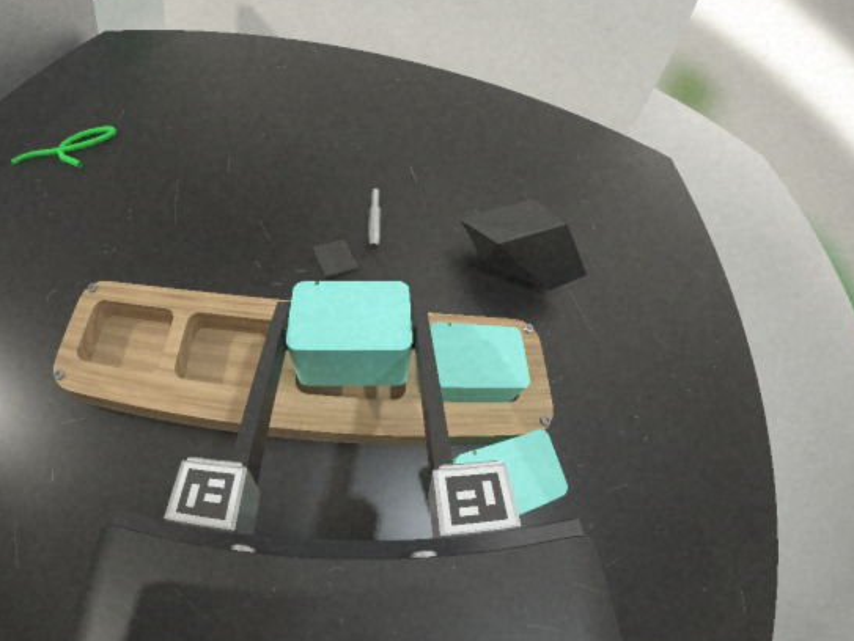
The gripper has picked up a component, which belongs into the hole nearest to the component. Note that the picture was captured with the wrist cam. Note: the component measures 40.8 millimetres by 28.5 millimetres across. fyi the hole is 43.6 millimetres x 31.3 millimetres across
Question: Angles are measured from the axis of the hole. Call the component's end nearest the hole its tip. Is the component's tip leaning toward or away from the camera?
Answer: It's leaning toward the camera.
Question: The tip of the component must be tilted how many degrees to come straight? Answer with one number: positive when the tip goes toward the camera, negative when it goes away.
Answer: -3°
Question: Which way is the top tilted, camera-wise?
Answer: Away from the camera.
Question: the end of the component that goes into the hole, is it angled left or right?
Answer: right
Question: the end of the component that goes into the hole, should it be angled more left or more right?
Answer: left
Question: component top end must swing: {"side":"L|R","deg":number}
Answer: {"side":"R","deg":8}
